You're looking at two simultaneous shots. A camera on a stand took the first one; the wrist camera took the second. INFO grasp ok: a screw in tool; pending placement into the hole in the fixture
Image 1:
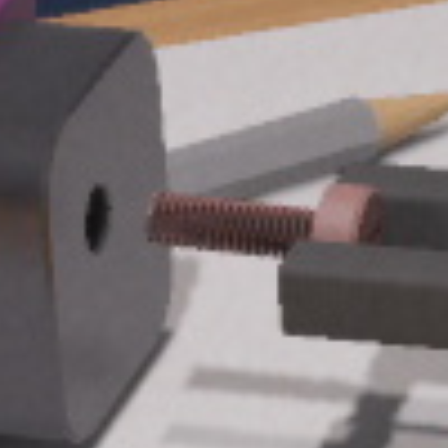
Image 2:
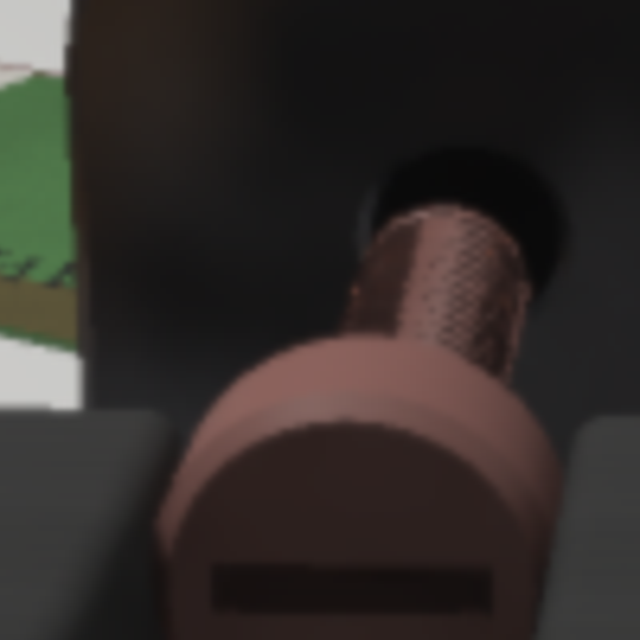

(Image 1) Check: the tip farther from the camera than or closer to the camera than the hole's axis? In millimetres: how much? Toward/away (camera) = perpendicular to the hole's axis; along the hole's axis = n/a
0 mm
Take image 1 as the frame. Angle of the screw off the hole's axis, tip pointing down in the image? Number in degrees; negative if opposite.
-1.1
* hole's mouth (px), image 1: (98, 218)
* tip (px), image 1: (154, 217)
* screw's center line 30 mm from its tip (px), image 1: (358, 240)
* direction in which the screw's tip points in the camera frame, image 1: [-0.95, -0.12, 0.29]
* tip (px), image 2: (445, 284)
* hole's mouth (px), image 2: (464, 241)
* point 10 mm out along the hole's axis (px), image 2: (442, 312)
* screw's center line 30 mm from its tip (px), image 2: (358, 570)
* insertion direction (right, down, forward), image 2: [-0.01, -0.27, 0.96]
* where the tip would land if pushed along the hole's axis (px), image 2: (464, 225)
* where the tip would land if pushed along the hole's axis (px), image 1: (97, 212)
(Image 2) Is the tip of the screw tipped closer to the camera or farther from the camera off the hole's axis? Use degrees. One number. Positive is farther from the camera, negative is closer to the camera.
-1.2
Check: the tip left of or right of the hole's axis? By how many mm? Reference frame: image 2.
0 mm
